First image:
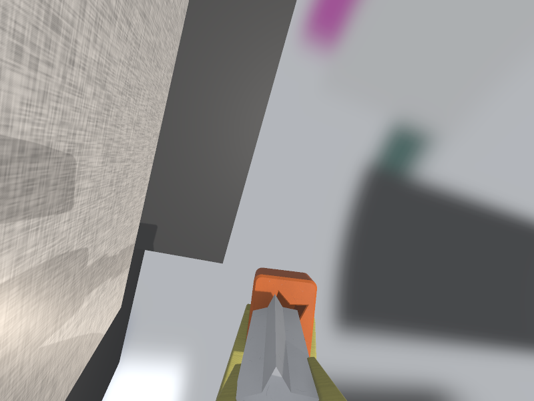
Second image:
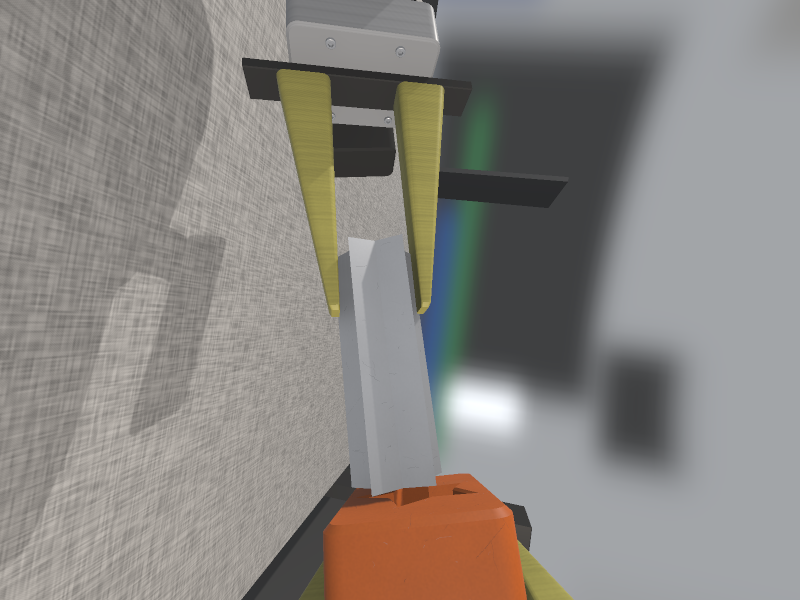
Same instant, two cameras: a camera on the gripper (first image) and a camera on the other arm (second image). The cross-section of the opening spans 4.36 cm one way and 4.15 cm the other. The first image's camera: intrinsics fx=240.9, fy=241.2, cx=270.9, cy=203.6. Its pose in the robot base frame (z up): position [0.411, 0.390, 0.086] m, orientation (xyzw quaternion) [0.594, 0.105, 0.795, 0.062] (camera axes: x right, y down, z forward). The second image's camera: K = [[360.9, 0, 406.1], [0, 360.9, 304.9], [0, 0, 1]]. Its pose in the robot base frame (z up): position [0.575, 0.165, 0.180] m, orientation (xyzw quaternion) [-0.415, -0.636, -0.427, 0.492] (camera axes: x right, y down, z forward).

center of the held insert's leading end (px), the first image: (275, 317)
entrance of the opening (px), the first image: (283, 319)
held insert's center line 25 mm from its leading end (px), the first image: (275, 332)
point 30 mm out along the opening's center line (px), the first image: (286, 335)
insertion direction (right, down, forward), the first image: [-0.03, 0.09, 1.00]
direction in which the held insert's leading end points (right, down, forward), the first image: [0.01, 0.06, 1.00]
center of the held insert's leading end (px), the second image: (399, 482)
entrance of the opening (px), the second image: (419, 490)
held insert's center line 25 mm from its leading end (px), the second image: (391, 415)
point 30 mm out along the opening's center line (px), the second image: (411, 409)
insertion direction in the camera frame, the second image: [0.10, 0.95, -0.30]
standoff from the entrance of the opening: 3.3 mm
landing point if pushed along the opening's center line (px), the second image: (400, 492)
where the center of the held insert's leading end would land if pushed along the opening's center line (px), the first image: (275, 316)
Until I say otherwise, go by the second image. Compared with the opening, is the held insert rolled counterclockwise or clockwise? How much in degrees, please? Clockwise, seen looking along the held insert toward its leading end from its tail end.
10 deg clockwise
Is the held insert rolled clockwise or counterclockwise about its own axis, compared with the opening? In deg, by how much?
10 deg clockwise
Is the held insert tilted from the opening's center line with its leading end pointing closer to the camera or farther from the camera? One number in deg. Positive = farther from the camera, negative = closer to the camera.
2
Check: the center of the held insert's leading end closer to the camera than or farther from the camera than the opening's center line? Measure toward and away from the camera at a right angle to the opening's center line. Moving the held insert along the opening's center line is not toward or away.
farther
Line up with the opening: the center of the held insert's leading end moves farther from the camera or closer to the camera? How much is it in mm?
1.7 mm closer
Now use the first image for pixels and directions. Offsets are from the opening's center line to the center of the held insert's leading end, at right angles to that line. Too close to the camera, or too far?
Too close.
